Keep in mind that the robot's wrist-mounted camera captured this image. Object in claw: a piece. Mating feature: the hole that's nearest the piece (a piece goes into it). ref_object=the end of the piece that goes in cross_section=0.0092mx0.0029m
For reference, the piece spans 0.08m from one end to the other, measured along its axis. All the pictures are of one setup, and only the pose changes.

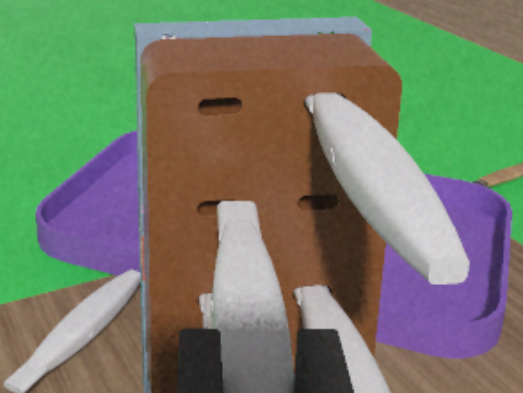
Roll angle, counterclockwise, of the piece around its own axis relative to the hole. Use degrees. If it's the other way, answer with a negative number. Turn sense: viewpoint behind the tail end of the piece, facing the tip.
0
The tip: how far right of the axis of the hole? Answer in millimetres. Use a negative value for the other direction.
4.3
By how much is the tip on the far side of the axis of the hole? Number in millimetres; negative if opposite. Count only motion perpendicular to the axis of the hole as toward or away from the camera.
-5.1
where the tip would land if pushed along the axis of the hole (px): (229, 185)
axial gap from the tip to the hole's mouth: 10.0 mm

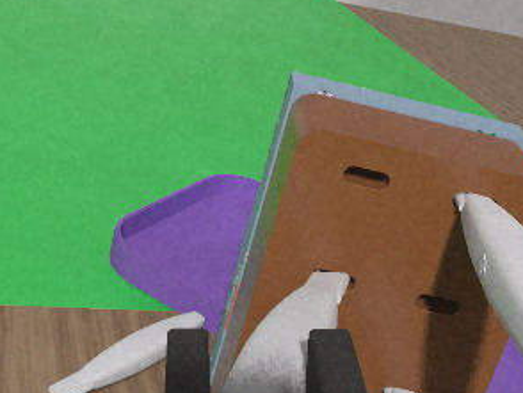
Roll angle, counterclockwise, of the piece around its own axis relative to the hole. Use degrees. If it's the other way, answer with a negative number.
19
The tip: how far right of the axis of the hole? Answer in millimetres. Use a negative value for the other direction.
-0.6
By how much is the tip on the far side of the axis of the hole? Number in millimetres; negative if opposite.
-2.1
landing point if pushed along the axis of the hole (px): (329, 273)
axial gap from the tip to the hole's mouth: 2.0 mm

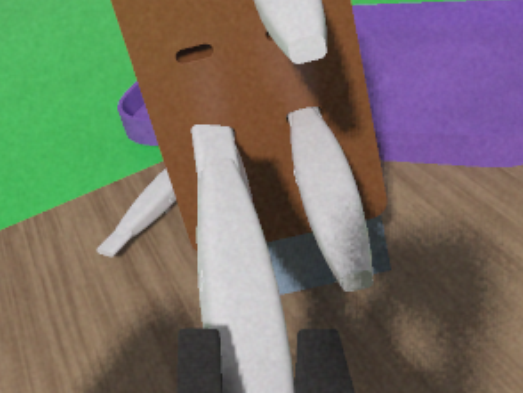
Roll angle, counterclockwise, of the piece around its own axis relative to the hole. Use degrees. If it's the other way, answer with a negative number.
-26
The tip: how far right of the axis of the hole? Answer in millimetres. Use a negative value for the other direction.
2.6
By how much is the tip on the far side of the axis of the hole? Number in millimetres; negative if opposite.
-2.7
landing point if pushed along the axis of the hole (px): (203, 44)
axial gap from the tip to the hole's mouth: 46.0 mm

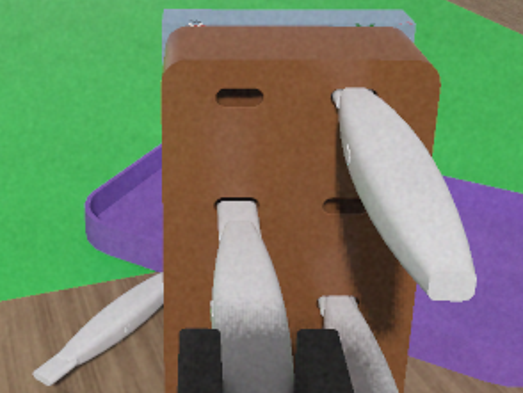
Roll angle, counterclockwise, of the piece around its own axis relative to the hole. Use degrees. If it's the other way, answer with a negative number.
0
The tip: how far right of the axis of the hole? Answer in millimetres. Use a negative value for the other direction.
0.0
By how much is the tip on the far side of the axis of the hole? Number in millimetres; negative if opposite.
0.0
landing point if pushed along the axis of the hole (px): (236, 206)
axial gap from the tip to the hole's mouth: 0.1 mm

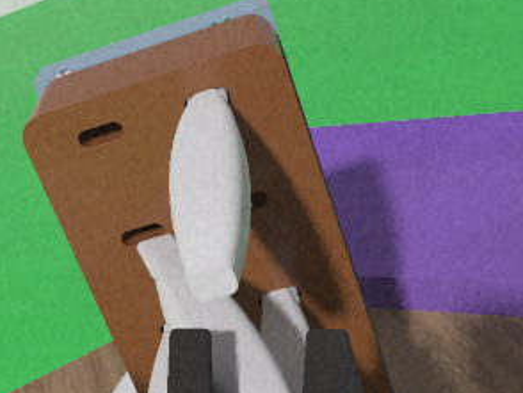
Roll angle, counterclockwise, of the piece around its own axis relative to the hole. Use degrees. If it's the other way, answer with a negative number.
-11
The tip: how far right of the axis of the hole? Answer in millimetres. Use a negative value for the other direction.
3.2
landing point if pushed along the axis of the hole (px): (156, 236)
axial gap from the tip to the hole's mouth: 2.7 mm

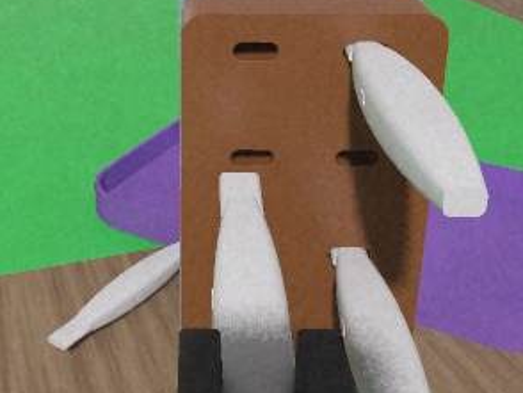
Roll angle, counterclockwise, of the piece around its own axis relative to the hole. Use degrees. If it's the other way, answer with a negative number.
0
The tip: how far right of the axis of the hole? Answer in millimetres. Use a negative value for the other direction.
-3.6
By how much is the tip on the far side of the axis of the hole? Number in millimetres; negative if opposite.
-0.9
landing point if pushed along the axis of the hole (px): (237, 157)
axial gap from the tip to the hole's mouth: 10.4 mm
